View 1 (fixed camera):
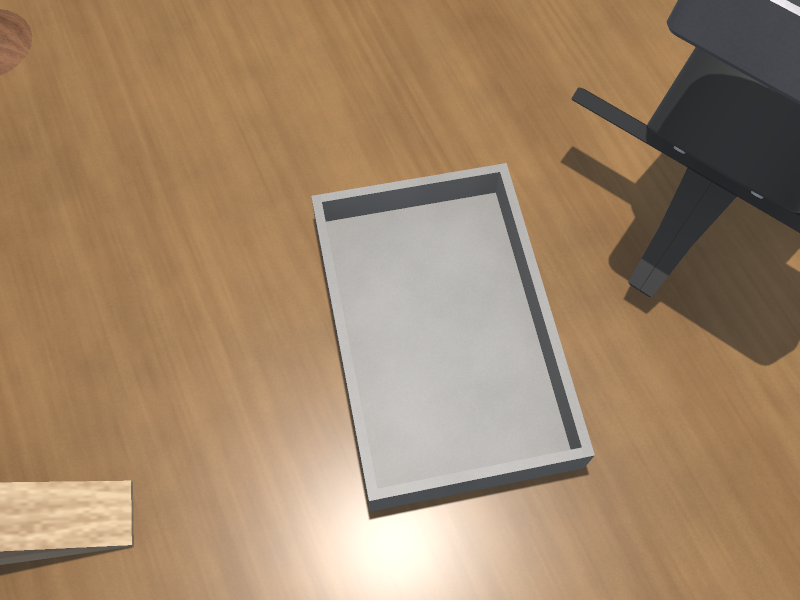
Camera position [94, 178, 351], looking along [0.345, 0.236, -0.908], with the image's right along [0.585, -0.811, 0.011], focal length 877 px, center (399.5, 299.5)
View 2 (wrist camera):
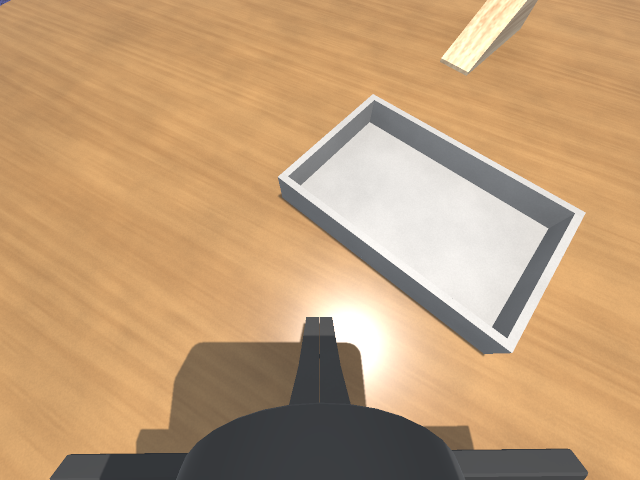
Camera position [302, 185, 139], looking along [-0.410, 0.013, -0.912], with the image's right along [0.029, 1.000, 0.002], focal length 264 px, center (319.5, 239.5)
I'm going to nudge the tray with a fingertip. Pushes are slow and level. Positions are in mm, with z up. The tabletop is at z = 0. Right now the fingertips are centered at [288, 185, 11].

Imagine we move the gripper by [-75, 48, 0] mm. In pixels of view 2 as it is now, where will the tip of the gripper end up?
[398, 188]

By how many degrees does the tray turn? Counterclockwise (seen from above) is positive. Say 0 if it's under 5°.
-19
